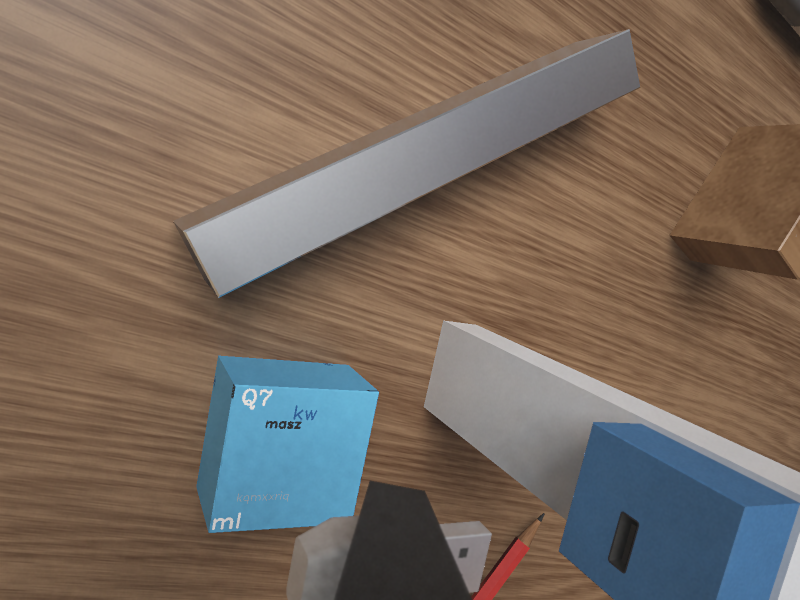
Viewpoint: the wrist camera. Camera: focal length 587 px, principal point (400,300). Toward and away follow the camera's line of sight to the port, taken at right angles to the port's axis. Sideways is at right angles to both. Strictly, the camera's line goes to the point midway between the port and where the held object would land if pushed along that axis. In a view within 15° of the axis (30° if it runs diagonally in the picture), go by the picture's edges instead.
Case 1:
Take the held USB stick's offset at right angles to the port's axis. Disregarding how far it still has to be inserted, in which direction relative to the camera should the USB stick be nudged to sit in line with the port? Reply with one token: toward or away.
away

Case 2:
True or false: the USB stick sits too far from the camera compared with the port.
False
